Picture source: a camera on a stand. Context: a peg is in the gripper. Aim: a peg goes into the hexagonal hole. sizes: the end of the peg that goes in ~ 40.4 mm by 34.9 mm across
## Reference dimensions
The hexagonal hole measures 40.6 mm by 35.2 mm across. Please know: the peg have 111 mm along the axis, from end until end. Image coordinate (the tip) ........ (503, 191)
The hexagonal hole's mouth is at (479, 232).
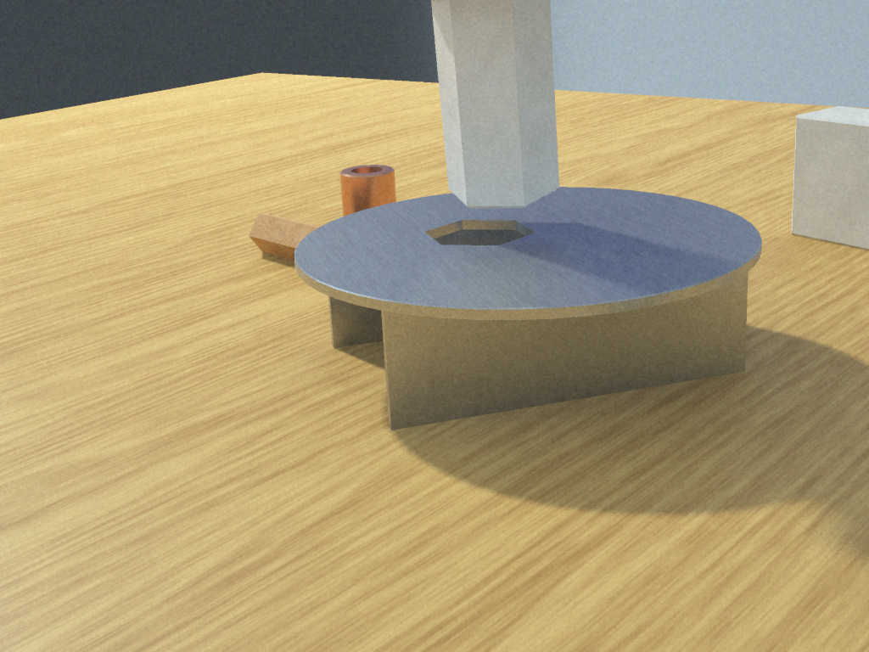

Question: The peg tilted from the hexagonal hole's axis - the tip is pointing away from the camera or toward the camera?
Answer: Away
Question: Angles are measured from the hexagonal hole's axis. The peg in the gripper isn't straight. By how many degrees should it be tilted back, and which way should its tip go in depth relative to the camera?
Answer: 8°, tip toward the camera
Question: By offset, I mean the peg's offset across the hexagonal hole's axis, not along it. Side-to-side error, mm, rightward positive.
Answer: 9.2 mm
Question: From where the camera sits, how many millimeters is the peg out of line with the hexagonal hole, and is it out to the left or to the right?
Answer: 9.2 mm, to the right
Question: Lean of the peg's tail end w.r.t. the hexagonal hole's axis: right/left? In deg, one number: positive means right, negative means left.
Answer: -2
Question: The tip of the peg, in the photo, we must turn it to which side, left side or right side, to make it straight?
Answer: left
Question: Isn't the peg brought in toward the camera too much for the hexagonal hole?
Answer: No
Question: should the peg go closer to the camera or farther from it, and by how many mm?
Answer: closer to the camera, 7.9 mm
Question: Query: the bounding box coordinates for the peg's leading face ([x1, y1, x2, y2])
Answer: [454, 174, 553, 208]
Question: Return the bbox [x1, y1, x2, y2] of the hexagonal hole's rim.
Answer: [426, 220, 533, 245]
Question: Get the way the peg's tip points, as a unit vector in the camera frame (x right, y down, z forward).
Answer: [0.09, 0.89, 0.45]
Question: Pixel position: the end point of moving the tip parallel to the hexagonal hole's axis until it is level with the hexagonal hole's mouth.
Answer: (504, 225)
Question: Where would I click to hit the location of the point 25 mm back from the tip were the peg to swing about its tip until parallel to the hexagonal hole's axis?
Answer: (501, 121)
